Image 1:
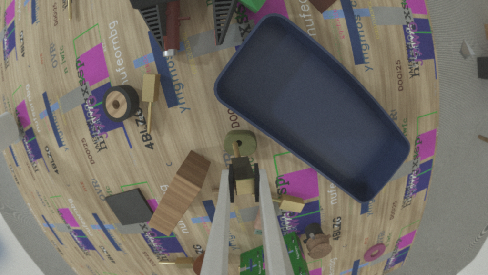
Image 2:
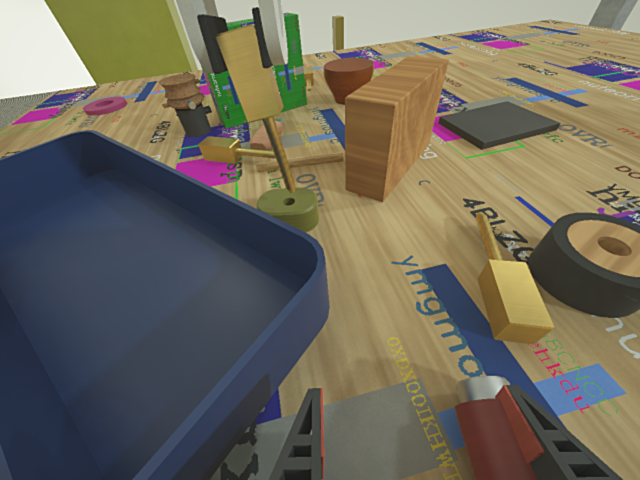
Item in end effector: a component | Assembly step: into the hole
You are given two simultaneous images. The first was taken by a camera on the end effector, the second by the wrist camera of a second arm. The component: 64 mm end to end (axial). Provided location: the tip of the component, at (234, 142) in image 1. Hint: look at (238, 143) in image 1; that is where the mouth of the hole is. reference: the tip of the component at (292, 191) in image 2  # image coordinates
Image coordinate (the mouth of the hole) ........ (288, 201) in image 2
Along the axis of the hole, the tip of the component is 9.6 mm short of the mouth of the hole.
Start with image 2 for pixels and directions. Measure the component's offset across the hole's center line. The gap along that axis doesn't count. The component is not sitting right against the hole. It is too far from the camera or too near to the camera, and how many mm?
Too near to the camera, by 5 mm.
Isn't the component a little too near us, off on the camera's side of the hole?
Yes
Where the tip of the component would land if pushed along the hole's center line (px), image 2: (295, 206)
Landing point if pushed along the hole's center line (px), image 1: (234, 139)
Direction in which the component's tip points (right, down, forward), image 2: [0.23, 0.77, 0.59]
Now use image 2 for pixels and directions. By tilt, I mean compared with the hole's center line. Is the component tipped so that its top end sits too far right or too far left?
left
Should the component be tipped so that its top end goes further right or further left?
right
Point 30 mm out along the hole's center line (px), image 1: (237, 155)
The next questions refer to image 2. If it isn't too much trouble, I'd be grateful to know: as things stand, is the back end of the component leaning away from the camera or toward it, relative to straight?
Away
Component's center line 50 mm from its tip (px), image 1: (242, 174)
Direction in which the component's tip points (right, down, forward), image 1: [-0.16, -0.45, 0.88]
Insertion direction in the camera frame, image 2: [0.07, 0.69, 0.72]
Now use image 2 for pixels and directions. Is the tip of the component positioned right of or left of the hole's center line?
Right
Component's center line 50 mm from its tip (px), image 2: (253, 75)
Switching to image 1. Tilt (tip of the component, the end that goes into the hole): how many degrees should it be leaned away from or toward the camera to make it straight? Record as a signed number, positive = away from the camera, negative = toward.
7.4°
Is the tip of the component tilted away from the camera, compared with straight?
No
